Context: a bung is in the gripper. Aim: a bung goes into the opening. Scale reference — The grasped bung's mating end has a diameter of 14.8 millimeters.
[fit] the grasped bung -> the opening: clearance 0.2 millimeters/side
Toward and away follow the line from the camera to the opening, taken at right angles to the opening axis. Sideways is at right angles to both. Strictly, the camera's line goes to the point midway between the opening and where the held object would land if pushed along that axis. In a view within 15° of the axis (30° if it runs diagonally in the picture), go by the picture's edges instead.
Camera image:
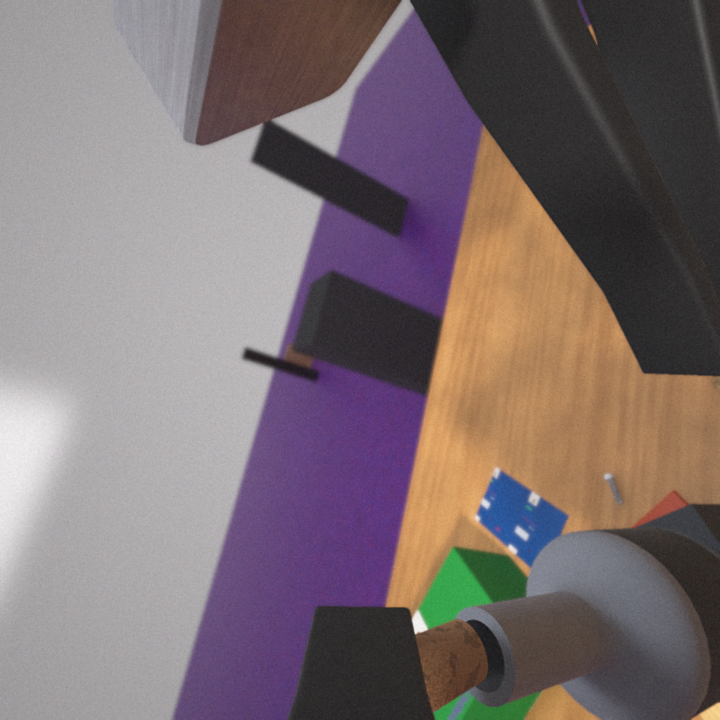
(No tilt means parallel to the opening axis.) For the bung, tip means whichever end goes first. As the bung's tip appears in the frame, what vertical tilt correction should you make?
Tip tilted down
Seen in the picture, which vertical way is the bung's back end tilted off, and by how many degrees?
Down, 8°
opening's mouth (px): (479, 654)
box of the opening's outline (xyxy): [457, 619, 504, 692]
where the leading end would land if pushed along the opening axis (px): (480, 646)
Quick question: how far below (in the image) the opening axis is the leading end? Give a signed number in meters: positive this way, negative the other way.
-0.0016
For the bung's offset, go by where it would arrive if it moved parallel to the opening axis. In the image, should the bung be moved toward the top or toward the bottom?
Bottom
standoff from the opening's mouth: 0.0052 m
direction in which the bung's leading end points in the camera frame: [0.84, 0.02, 0.54]
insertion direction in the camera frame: [0.83, 0.19, 0.52]
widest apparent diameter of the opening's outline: 75 px
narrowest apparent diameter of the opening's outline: 43 px
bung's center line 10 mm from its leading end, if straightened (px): (436, 657)
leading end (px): (466, 650)
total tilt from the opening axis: 10 deg
